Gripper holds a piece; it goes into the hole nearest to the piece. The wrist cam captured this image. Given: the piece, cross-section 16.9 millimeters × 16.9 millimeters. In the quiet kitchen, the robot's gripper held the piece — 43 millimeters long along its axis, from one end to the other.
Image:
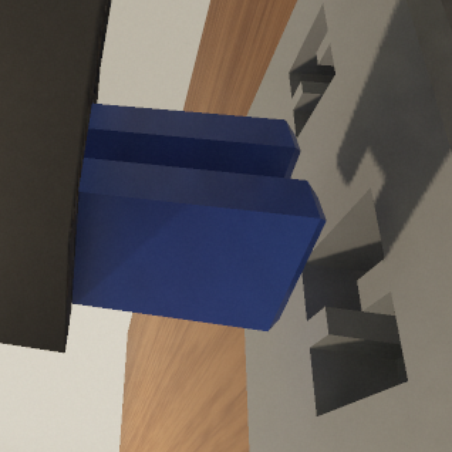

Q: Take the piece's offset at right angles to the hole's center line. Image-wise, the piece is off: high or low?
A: High
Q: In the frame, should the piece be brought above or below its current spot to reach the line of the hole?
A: Below
